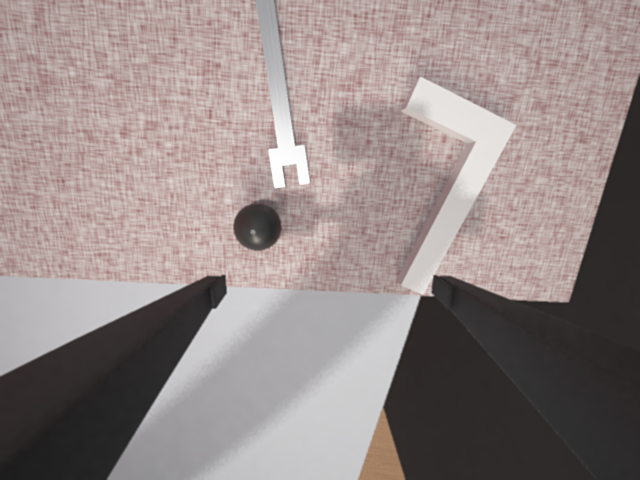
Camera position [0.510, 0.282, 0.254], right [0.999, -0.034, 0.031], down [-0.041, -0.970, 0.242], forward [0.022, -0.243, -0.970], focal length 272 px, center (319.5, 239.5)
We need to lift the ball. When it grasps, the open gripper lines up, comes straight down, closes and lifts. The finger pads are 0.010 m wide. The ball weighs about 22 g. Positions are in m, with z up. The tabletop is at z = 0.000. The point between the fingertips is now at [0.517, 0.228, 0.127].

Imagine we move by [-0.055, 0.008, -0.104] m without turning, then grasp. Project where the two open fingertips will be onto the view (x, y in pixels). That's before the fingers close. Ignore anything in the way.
[197, 229] and [318, 230]

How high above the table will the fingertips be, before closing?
0.023 m

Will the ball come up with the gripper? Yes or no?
Yes
